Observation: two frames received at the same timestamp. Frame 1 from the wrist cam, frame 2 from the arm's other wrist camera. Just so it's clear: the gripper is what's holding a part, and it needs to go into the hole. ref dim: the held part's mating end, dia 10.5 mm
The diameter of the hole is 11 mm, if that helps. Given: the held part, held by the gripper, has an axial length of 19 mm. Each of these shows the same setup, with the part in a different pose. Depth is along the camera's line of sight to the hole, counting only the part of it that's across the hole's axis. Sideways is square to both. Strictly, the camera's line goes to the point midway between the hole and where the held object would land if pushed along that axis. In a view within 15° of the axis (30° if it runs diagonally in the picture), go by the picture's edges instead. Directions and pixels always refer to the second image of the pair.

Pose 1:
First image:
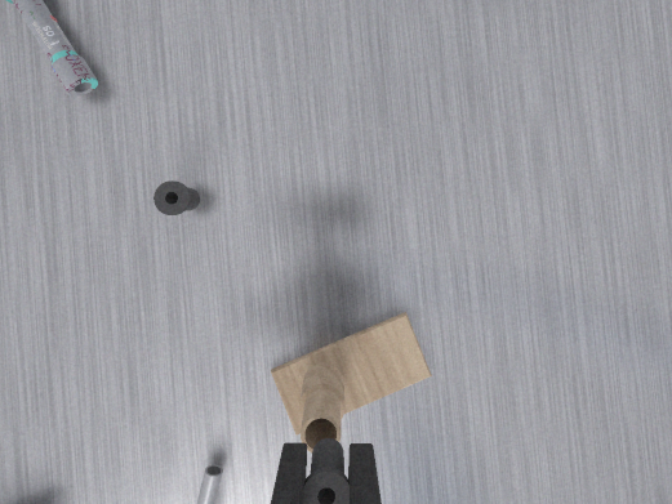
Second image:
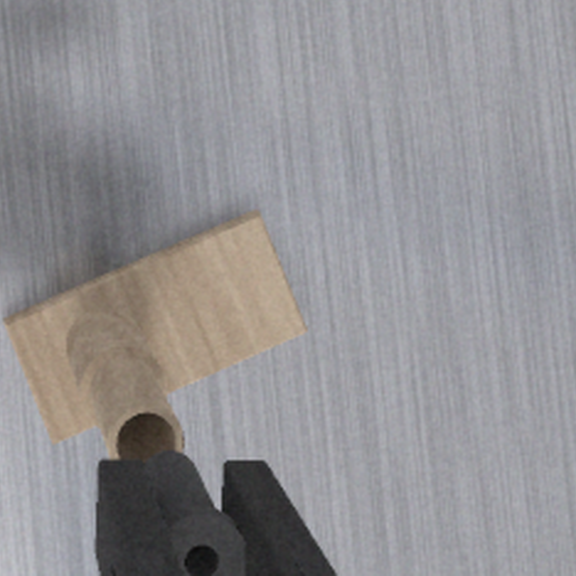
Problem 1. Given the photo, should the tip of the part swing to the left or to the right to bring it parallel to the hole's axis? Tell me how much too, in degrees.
1.3° left
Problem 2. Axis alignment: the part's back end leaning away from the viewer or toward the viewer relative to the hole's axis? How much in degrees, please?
1.4° away
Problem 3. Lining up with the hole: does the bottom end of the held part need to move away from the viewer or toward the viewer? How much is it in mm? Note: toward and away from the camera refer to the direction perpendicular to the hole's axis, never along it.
4 mm toward
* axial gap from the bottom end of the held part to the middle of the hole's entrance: 6 mm

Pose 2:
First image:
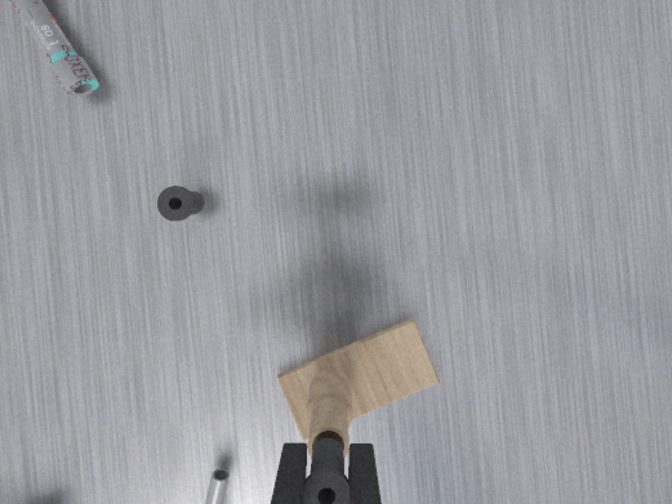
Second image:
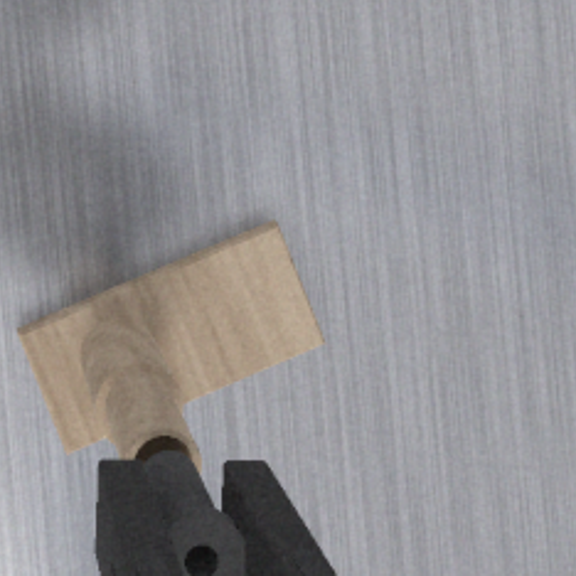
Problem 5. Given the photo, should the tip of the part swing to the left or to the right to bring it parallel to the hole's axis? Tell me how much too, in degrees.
0.0°
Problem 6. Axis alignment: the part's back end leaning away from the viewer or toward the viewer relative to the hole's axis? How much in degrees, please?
0.0°
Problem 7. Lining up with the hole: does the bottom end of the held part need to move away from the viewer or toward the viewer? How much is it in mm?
0 mm
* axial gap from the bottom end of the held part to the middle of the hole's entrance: 4 mm

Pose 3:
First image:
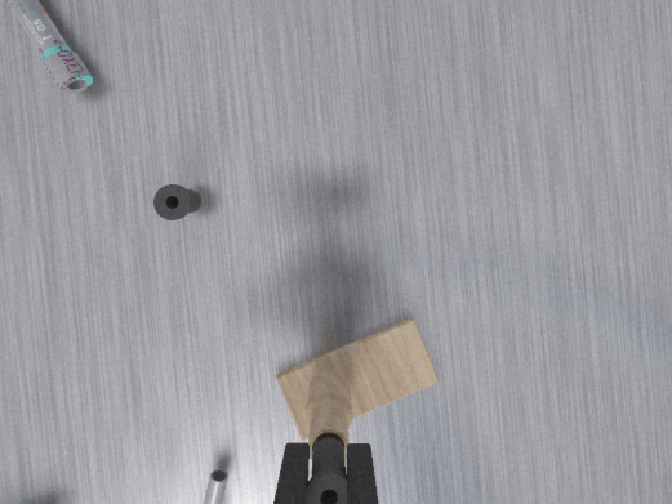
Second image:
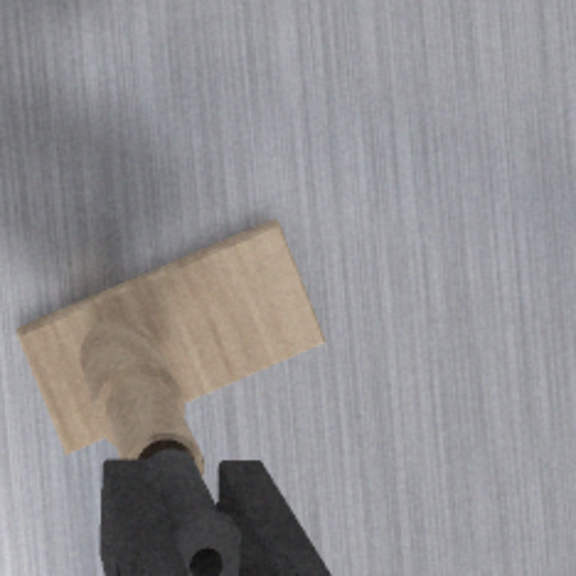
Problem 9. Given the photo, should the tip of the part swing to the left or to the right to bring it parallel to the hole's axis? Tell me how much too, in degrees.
0.6° right
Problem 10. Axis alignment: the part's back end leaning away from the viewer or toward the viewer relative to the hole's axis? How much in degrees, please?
2.1° away
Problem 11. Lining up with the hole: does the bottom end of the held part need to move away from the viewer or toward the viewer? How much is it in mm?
0 mm
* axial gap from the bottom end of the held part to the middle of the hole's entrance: 3 mm

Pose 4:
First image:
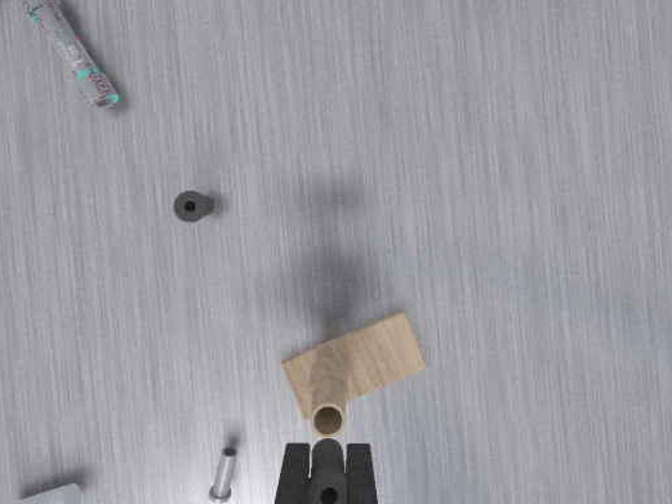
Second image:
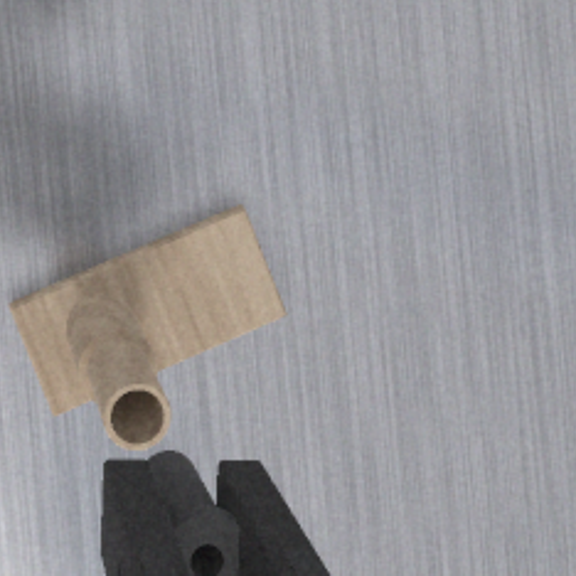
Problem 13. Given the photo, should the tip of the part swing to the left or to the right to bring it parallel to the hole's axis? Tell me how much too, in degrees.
2.3° right
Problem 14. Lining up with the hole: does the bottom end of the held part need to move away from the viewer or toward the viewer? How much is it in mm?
1 mm away
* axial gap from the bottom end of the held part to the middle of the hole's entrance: 23 mm
